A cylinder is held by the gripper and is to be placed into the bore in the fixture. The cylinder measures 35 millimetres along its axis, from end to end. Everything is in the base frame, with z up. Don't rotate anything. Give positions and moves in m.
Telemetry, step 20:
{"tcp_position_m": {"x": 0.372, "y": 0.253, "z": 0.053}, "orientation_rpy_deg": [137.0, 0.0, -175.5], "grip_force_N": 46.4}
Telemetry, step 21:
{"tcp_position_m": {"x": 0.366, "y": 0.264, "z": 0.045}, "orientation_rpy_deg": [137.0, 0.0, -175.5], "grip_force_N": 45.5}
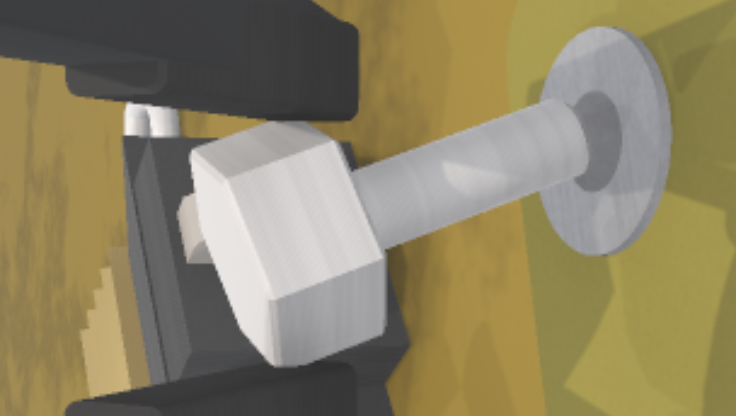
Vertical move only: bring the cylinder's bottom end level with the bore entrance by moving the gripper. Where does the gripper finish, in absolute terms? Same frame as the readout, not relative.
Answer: {"x": 0.366, "y": 0.264, "z": 0.042}
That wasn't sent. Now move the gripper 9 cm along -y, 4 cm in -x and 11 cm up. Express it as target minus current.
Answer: {"x": -0.040, "y": -0.090, "z": 0.110}
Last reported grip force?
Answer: 45.5 N
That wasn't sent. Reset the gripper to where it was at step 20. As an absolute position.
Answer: {"x": 0.372, "y": 0.253, "z": 0.053}
